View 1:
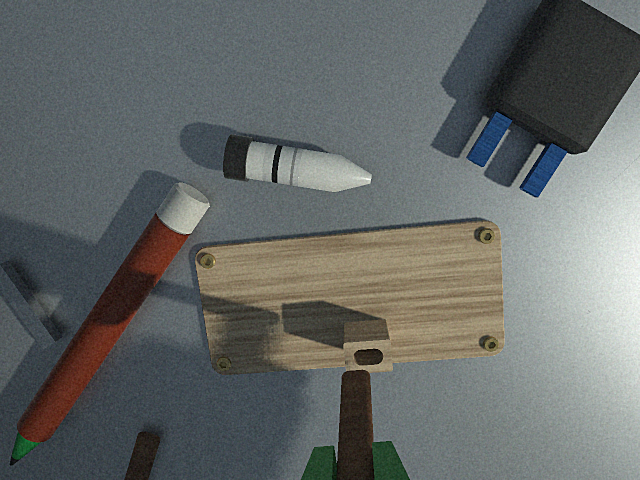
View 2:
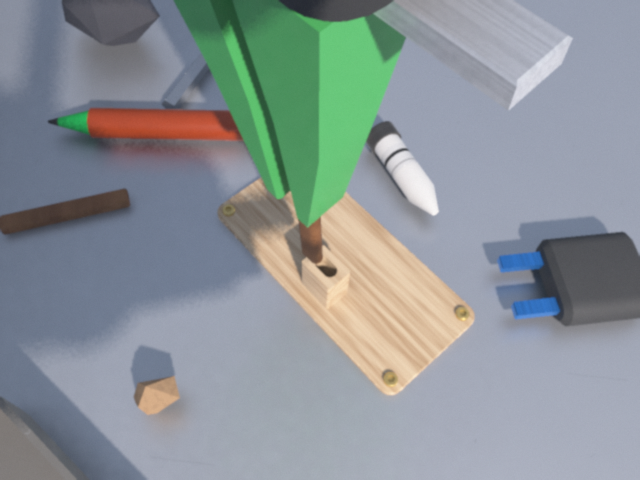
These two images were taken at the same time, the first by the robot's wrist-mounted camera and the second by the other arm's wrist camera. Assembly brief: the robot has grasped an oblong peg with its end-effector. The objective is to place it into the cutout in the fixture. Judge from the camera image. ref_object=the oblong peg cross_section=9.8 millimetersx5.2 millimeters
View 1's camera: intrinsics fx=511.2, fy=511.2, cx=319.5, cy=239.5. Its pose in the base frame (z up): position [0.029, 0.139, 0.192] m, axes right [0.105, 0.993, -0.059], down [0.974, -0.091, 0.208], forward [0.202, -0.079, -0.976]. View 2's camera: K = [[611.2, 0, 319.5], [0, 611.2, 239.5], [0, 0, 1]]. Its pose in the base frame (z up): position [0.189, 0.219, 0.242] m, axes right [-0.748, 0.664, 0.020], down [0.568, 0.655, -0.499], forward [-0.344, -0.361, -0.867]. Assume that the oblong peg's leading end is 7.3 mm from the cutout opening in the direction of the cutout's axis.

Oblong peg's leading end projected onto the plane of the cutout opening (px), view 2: (312, 263)
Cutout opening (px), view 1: (368, 357)
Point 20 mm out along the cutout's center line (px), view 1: (370, 384)
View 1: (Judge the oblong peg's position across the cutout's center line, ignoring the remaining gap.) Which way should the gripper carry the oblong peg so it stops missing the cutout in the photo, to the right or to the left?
It should carry it to the right.
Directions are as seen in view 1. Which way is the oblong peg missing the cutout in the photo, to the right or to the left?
It's missing it to the left.
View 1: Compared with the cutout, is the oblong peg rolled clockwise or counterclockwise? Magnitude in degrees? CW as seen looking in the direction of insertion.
Counterclockwise, 1°
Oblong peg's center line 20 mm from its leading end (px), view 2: (310, 229)
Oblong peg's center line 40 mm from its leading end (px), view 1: (355, 452)
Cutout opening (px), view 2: (325, 266)
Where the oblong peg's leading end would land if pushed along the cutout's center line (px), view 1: (355, 366)
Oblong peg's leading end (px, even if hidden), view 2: (312, 254)
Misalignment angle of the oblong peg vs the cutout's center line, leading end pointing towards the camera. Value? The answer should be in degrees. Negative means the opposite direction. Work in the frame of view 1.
3
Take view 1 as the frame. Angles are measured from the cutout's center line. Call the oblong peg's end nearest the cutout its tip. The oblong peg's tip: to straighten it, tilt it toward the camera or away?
Away, by 3°.
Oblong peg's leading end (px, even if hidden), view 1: (355, 376)
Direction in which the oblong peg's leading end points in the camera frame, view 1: [0.07, -0.26, 0.96]
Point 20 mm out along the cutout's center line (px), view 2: (327, 242)
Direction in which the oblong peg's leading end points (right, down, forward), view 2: [0.03, 0.48, 0.88]
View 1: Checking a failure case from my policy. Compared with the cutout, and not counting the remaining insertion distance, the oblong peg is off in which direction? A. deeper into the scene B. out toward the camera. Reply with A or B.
A
